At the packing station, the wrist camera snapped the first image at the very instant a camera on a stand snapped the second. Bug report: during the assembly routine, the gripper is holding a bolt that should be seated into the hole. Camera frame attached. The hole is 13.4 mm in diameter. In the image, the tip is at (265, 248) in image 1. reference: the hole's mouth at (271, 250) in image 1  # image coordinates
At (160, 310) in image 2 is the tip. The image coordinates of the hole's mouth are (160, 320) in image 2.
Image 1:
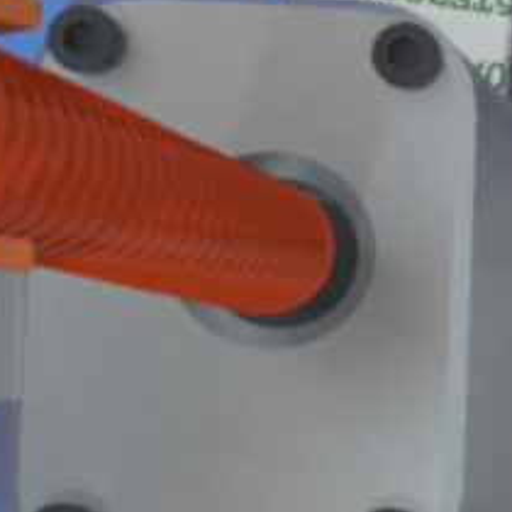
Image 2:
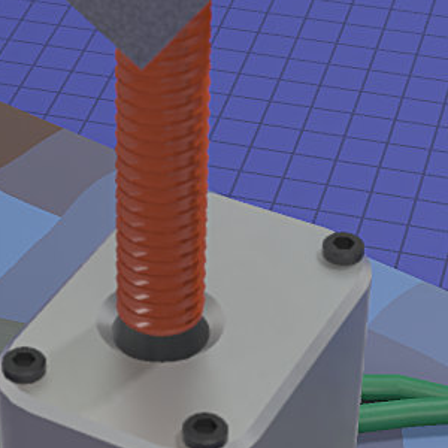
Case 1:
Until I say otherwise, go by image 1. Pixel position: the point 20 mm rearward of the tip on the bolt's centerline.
(171, 215)
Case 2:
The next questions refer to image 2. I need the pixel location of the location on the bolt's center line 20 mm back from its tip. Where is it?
(161, 189)
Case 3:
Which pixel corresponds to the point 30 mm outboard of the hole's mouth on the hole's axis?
(161, 135)
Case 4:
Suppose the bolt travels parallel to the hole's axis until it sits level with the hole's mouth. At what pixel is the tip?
(160, 320)
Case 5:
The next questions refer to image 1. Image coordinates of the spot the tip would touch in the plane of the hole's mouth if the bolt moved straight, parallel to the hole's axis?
(272, 250)
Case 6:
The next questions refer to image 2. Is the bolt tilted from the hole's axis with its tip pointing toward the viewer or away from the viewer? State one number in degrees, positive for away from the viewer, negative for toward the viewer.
0
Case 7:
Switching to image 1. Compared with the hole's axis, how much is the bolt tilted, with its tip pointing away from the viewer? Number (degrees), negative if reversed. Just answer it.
0
